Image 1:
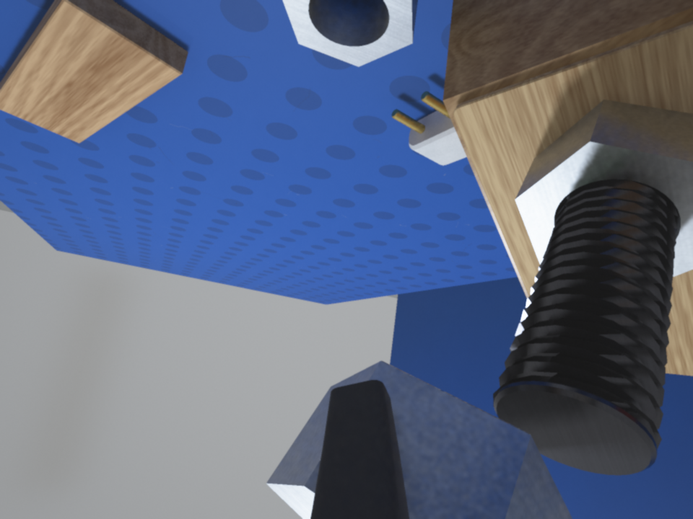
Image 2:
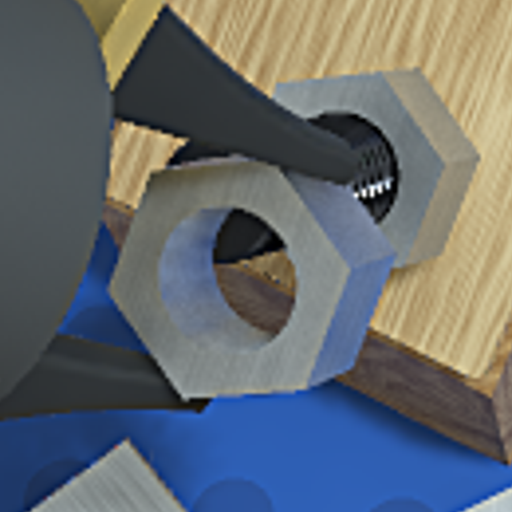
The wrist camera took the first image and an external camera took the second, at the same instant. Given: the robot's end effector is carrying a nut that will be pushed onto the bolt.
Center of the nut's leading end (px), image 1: (438, 443)
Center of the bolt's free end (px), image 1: (566, 434)
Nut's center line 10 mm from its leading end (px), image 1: (413, 498)
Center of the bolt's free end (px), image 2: (215, 198)
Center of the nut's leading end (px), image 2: (278, 263)
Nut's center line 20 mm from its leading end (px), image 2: (228, 280)
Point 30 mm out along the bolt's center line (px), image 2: (134, 214)
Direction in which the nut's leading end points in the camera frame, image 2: [0.26, -0.16, 0.95]
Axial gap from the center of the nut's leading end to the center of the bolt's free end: 0.0085 m
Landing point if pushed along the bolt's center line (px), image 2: (299, 258)
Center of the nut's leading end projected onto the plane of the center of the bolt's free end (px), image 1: (454, 402)
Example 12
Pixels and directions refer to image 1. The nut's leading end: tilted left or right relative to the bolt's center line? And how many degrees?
Right, 1.6 deg
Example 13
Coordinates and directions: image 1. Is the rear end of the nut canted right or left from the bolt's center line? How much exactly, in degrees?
Left, 1.6 deg
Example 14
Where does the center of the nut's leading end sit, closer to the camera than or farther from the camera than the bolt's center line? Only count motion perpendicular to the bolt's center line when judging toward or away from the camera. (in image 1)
Farther
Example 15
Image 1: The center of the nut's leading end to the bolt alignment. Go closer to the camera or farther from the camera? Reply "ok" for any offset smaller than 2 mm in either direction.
Closer
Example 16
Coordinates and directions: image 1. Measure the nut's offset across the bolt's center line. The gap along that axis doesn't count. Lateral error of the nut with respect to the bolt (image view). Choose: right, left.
Left
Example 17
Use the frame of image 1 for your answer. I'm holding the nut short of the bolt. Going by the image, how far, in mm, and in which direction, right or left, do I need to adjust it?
17.9 mm, right
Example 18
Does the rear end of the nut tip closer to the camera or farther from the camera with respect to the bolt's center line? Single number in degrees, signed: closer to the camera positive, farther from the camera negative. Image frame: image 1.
0.7
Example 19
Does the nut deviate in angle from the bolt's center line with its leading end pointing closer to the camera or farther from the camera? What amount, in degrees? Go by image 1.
Farther, 0.7 deg
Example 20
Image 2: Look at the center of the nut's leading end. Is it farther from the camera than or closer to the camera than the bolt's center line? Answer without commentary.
Closer
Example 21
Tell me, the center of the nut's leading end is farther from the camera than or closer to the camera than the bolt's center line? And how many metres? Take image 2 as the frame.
Closer, 0.0131 m
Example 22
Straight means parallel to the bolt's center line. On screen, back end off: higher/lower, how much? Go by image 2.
Lower, 1.7°
